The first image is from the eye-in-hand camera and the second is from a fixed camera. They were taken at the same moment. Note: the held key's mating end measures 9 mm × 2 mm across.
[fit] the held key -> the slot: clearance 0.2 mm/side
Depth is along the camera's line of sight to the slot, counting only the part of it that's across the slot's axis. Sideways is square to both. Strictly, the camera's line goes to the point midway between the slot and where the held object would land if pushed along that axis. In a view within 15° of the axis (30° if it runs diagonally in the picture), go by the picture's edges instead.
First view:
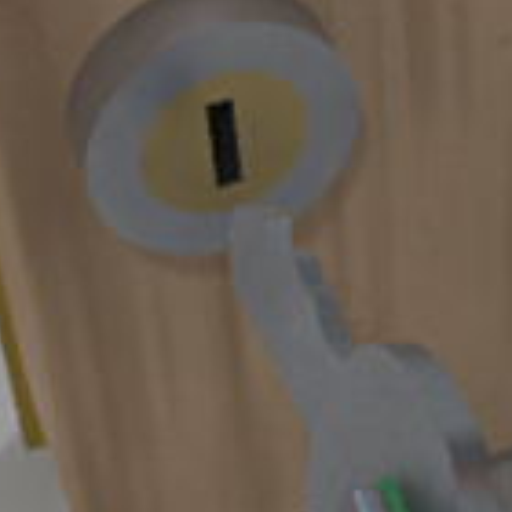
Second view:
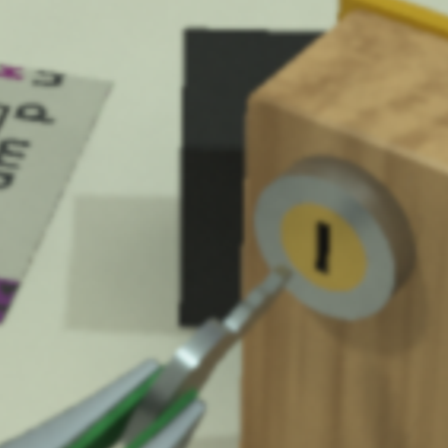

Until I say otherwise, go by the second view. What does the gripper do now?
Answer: Swing the held key's tail end 2° toward the top of the picture, pivoting on its tip. Turn it 21° counterclockwise, as seen from its tail end. Move the held key 1 mm toward the bottom of the picture and 1 mm to the near side. Then guide it straight in.

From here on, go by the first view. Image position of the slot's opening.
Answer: [224, 143]

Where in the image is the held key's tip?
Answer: [244, 216]

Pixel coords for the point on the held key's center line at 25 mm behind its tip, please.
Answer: [365, 441]

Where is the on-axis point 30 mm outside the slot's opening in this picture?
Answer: [349, 403]

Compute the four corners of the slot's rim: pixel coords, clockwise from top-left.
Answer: [204, 105], [232, 96], [242, 180], [216, 188]

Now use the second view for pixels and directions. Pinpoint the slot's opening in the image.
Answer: [323, 247]

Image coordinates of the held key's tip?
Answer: [285, 273]

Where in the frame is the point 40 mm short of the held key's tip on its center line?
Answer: [141, 425]

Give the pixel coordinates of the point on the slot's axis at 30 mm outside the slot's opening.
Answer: [213, 352]

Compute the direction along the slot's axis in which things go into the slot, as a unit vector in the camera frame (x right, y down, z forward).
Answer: [0.64, -0.37, 0.68]

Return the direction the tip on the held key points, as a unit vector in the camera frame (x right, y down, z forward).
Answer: [0.60, -0.38, 0.70]

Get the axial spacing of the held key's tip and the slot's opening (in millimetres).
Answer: 9 mm

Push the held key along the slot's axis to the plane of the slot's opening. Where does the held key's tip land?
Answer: [315, 244]

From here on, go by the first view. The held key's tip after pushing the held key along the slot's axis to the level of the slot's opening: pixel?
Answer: [210, 148]
